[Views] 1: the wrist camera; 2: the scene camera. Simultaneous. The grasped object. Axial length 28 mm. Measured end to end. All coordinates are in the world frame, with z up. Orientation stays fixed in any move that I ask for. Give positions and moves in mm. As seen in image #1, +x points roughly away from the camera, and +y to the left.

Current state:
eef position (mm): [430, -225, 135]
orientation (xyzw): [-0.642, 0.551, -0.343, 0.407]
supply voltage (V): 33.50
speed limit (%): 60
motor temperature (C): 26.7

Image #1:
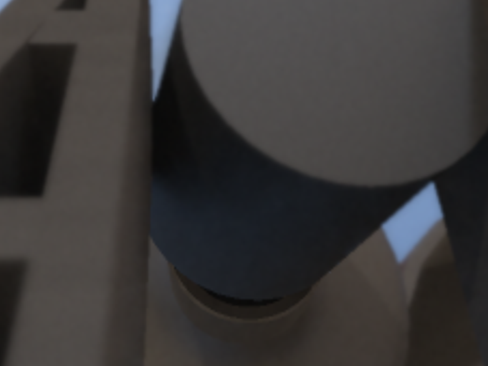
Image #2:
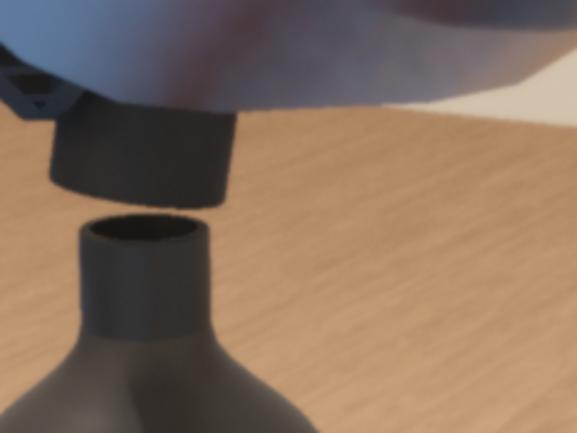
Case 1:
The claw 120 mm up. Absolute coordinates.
[430, -225, 255]
